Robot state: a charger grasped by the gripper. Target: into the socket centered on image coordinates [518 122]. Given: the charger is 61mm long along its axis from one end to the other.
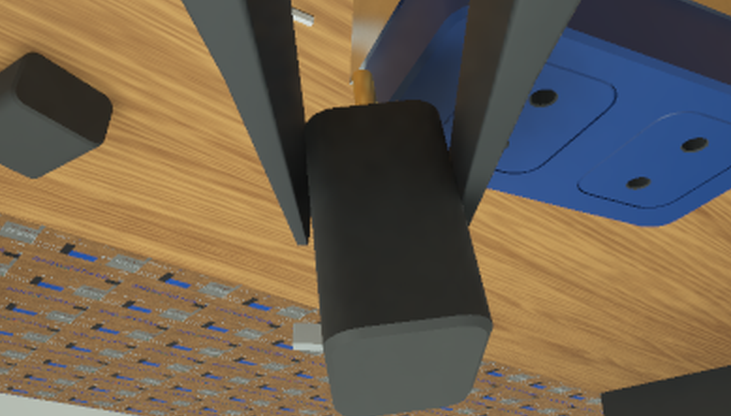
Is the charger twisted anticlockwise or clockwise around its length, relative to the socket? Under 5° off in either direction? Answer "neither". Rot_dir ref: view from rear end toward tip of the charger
anticlockwise
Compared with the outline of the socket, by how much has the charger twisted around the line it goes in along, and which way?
Anticlockwise, 23.1°.
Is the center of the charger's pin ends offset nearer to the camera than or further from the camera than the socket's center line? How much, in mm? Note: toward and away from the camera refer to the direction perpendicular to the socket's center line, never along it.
nearer, 12.4 mm
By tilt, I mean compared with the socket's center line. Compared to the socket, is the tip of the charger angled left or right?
Left.
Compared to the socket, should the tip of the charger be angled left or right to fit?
Right.
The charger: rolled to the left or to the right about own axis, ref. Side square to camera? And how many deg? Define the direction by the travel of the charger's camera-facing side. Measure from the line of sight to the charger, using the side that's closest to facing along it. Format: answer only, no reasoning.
right, 5.1°
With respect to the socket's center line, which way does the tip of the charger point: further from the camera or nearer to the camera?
further
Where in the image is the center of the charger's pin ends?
(362,106)
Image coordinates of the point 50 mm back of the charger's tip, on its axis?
(396,317)
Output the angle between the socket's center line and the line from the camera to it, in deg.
53.5°
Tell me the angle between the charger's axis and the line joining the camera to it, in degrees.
47.1°
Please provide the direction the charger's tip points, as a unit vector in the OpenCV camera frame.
[-0.13, -0.80, 0.59]
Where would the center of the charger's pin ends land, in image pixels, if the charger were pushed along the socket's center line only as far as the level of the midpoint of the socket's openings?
(362,98)
